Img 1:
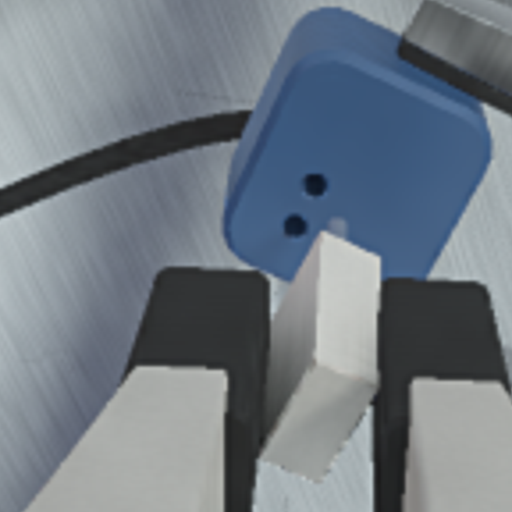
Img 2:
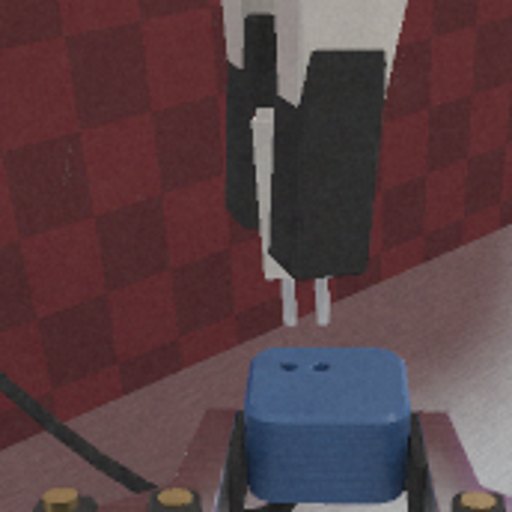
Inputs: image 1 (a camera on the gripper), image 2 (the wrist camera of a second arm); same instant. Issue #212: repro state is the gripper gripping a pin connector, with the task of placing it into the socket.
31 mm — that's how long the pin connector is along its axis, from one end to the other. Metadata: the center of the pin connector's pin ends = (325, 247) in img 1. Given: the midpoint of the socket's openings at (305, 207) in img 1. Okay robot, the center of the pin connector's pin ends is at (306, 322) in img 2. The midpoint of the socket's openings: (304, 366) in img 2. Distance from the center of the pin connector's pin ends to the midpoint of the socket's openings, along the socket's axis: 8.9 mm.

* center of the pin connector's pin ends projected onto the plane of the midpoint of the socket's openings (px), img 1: (325, 212)

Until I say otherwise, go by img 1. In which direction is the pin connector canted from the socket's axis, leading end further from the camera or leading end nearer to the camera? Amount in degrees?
nearer, 3°

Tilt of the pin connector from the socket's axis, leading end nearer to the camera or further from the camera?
nearer
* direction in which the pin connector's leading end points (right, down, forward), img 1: [-0.01, -0.57, 0.82]
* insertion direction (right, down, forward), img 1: [-0.04, -0.54, 0.84]
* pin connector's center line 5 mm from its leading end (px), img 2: (304, 292)

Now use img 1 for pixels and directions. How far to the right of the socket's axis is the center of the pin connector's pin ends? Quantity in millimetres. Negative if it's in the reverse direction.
+2
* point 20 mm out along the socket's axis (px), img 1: (302, 292)
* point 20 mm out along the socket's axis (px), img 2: (304, 248)
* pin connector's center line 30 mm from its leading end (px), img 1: (318, 414)

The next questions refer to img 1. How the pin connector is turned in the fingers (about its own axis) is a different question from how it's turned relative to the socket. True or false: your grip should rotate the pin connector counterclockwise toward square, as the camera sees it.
True

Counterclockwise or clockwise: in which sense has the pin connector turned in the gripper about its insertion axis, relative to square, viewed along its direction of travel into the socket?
Clockwise

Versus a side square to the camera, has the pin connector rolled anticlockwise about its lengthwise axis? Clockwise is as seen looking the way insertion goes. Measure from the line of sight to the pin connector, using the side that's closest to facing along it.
no

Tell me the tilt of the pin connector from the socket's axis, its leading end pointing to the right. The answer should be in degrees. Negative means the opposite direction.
+1

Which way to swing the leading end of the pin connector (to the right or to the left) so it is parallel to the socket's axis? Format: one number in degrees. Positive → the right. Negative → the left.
-1
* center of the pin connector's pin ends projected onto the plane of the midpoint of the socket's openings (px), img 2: (306, 372)
